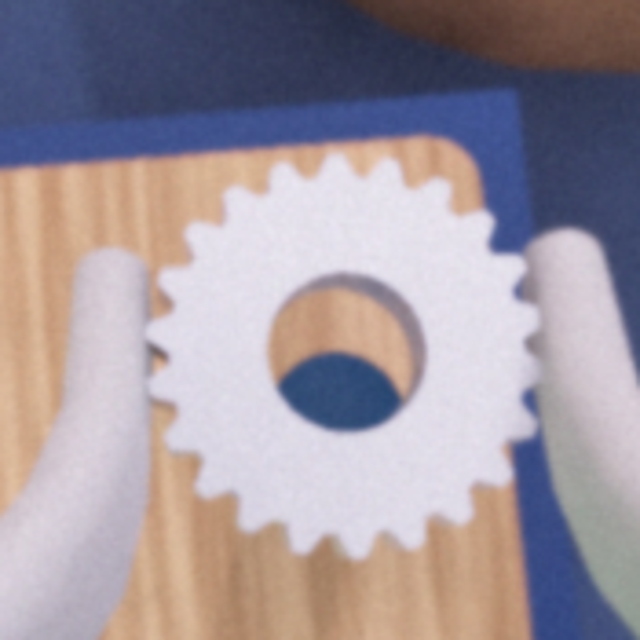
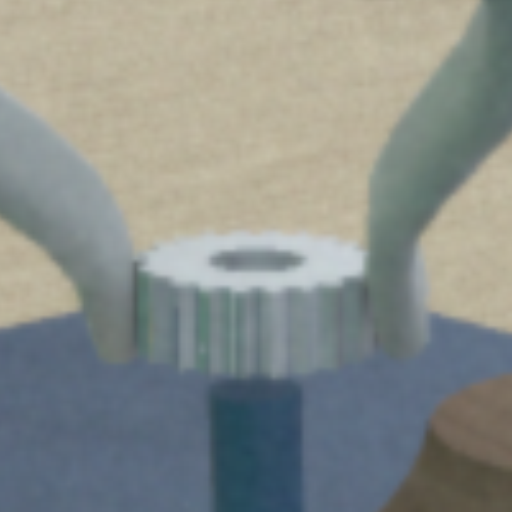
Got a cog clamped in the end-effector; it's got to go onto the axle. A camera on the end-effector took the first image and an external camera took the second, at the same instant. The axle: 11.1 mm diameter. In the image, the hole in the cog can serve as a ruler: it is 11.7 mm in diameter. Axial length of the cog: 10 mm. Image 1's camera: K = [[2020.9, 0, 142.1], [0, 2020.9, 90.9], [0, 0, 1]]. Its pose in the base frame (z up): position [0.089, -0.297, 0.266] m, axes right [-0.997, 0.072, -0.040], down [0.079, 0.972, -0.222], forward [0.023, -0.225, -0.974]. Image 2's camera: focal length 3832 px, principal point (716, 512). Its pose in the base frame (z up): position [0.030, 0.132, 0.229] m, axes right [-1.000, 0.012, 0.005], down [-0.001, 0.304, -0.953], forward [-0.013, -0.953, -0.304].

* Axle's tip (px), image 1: (336, 421)
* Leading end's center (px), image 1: (335, 364)
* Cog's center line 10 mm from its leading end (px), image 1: (346, 352)
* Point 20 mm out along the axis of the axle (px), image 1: (352, 403)
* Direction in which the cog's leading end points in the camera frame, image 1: [0.01, 0.22, 0.97]
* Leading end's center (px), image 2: (257, 344)
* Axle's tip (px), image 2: (254, 388)
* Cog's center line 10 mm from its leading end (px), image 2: (256, 263)
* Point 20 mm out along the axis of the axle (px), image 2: (249, 224)
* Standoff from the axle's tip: 4.3 mm
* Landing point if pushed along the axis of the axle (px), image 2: (258, 379)
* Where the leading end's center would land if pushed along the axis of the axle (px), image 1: (332, 369)

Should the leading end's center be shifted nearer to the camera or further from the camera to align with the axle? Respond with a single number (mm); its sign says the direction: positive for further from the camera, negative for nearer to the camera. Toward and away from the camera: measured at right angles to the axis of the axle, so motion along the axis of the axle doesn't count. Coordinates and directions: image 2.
-4.0

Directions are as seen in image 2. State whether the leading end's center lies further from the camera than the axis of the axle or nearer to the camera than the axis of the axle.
Further

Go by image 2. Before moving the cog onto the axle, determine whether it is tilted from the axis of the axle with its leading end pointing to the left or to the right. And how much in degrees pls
Left, 1 degree
